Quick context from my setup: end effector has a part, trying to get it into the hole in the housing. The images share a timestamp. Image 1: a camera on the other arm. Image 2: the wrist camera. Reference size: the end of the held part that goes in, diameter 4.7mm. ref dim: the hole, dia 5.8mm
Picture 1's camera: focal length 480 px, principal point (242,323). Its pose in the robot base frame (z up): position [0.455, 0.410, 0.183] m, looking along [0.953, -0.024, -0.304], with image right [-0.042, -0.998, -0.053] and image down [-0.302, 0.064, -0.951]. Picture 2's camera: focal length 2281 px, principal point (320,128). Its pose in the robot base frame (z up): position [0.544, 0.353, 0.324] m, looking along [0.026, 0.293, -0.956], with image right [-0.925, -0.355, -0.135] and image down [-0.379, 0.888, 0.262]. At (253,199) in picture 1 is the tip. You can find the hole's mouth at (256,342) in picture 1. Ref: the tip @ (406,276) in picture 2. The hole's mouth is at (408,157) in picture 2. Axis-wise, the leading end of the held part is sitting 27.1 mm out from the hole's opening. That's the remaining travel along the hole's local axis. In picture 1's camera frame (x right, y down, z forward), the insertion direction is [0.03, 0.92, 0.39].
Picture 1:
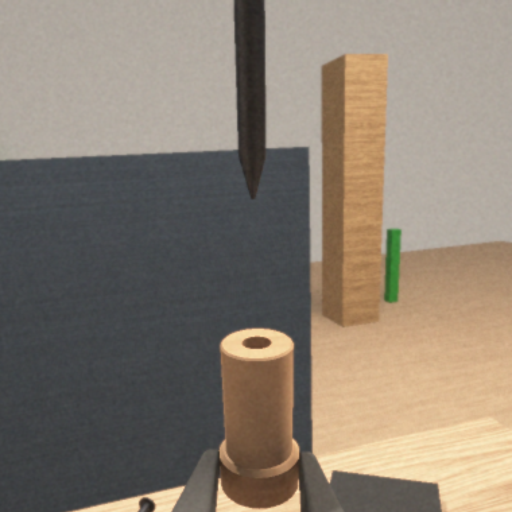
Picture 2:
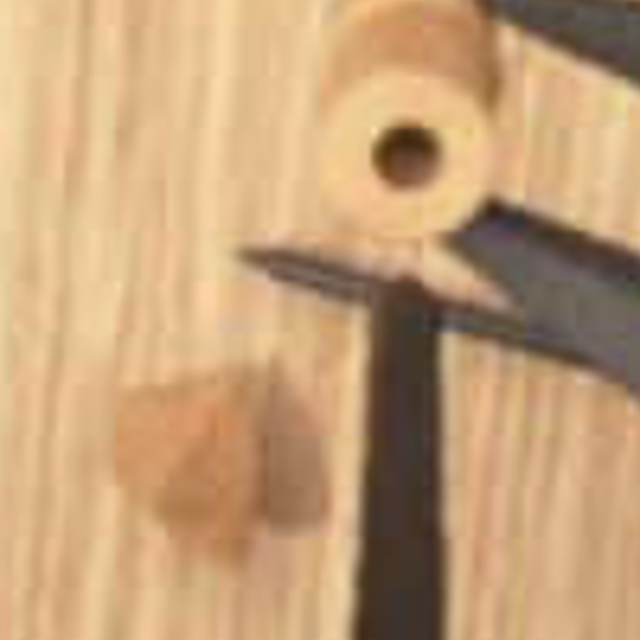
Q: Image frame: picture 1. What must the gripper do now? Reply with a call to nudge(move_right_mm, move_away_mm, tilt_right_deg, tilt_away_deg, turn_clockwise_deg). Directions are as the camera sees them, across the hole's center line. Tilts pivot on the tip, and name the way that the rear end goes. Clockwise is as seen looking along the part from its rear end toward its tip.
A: nudge(0.1, 0.0, 0, 0, 0)

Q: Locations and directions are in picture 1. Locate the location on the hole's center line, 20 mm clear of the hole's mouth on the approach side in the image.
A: (254,240)

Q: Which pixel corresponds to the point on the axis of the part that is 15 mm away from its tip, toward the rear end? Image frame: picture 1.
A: (251,102)

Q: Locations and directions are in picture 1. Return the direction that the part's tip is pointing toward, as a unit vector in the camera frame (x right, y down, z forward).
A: [0.03, 0.92, 0.39]

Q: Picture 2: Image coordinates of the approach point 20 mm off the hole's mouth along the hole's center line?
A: (406,240)

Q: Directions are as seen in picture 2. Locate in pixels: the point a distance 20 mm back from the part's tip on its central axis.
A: (403,390)

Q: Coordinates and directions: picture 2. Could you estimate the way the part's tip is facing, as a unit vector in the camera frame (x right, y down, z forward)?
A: [0.04, -0.28, 0.96]

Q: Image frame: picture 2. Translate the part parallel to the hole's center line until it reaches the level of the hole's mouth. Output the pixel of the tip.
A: (408,159)

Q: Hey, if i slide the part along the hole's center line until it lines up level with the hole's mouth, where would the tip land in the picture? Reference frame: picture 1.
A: (256,342)
